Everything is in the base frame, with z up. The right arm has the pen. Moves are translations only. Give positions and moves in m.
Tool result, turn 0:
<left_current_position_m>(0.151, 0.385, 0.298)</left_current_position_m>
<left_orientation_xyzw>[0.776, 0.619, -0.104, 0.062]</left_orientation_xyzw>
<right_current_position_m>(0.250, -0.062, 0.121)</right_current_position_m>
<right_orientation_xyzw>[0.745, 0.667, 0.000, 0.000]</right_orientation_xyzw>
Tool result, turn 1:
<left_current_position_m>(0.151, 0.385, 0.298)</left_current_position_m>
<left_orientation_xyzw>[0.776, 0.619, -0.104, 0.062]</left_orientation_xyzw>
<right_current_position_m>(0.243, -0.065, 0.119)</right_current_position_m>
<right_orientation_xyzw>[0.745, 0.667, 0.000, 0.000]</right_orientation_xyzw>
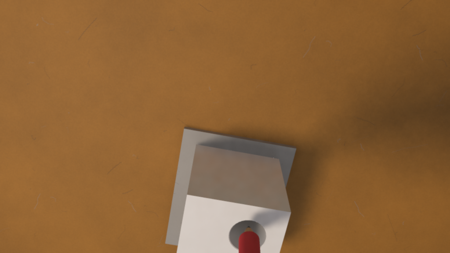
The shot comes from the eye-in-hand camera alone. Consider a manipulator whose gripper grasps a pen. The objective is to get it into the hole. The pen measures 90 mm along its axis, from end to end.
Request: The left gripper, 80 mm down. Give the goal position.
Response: (0.151, 0.385, 0.218)

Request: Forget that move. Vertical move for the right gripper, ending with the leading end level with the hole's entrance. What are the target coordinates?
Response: (0.243, -0.065, 0.117)
